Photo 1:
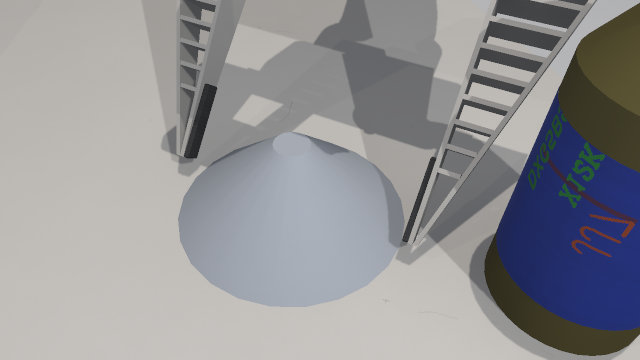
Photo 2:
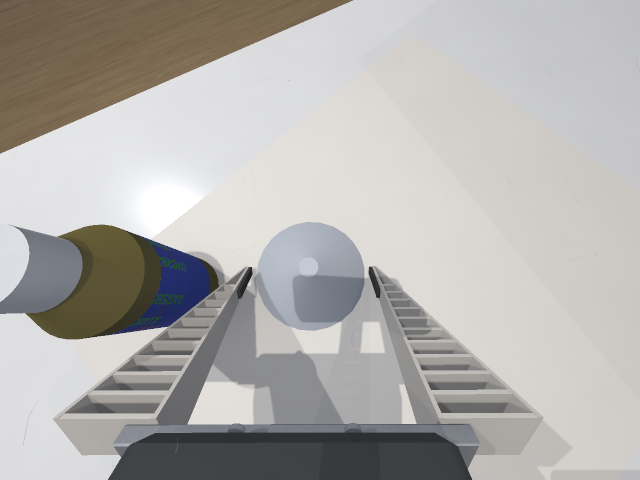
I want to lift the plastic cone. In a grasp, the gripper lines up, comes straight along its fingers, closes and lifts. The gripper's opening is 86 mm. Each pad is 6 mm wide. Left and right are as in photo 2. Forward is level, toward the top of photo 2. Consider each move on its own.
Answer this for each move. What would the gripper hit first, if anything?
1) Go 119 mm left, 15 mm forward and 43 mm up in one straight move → The bottle
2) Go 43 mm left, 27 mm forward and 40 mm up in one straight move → The bottle
